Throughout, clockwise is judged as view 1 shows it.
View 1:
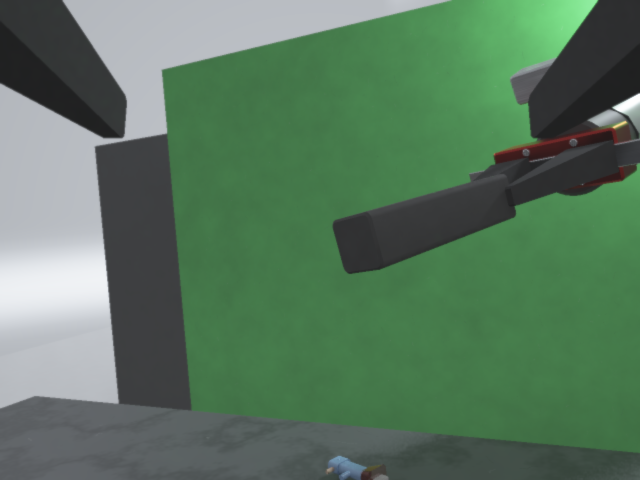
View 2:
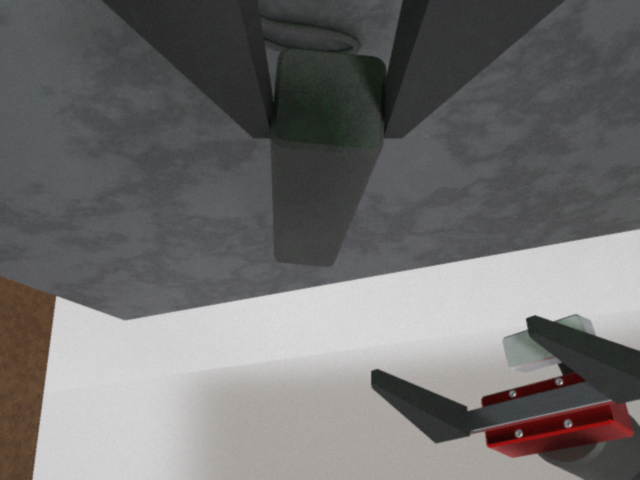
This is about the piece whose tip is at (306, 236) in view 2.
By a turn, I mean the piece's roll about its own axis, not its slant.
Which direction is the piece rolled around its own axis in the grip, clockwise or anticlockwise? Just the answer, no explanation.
anticlockwise
